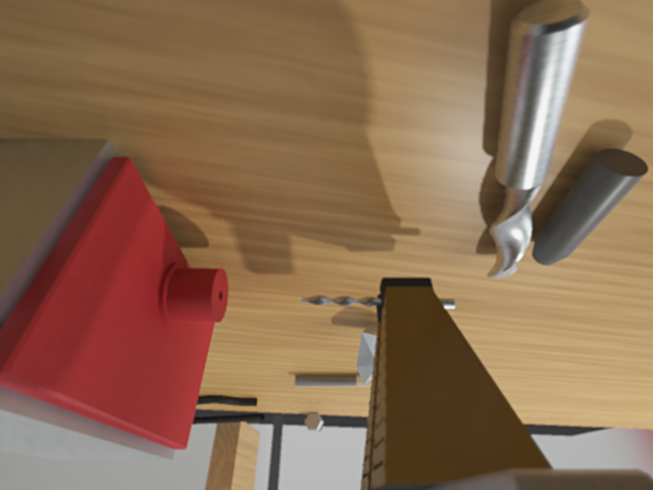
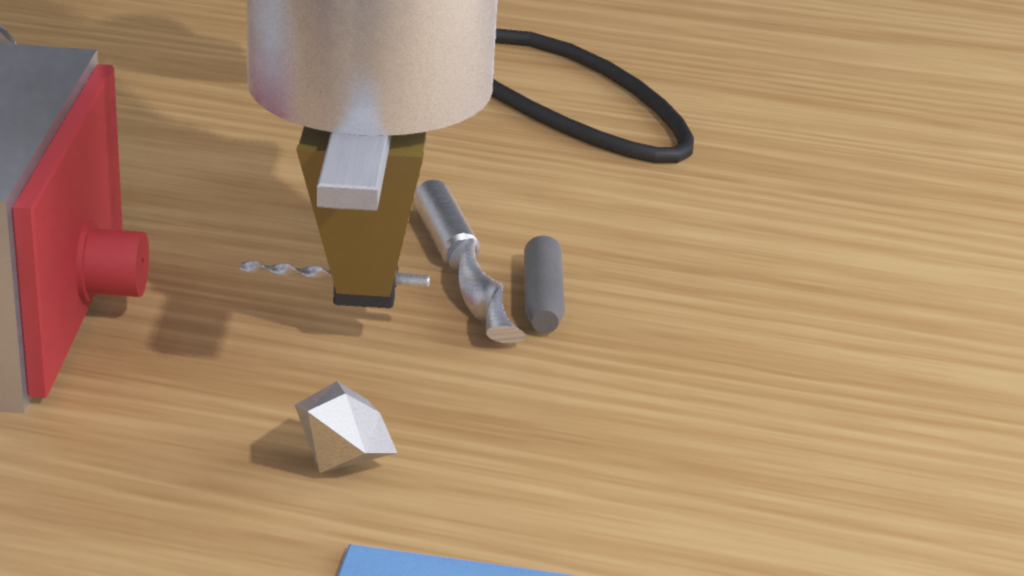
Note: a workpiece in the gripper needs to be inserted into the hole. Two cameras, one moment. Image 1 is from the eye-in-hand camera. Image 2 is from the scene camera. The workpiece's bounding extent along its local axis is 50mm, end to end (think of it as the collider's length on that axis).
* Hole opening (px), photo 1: (220, 295)
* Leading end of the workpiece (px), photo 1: (301, 299)
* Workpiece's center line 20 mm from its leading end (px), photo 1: (363, 301)
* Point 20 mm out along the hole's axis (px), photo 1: (282, 295)
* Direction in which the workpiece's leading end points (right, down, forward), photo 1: [-1.00, -0.03, -0.03]
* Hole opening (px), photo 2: (142, 264)
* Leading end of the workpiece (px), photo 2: (241, 266)
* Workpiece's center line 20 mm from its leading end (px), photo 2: (316, 272)
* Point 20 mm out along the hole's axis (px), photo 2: (218, 269)
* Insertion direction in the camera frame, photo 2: [-1.00, -0.07, 0.00]
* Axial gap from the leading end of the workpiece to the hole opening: 26.2 mm
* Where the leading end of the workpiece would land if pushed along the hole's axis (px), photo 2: (142, 259)
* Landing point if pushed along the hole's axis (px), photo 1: (219, 299)
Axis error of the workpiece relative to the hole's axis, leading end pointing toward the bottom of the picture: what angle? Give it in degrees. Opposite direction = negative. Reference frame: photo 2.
-1
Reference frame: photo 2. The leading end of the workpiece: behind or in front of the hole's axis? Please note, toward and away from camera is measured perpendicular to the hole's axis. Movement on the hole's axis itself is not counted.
In front
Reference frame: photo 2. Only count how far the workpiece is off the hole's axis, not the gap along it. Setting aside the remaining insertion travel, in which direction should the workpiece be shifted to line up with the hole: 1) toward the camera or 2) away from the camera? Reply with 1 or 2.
2
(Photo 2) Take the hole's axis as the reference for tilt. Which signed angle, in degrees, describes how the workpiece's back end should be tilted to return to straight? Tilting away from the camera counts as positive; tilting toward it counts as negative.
+2°
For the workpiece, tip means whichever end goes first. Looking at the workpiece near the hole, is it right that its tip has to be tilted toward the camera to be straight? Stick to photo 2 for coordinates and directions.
Yes
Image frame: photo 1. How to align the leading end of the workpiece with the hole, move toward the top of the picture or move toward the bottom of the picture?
Up
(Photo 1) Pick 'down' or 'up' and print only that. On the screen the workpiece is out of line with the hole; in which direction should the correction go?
up
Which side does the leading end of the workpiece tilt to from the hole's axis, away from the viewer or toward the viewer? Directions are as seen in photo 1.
Toward
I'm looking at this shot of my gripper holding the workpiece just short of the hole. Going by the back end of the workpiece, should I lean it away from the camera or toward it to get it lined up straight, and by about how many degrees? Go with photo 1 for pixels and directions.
Toward the camera, 2°
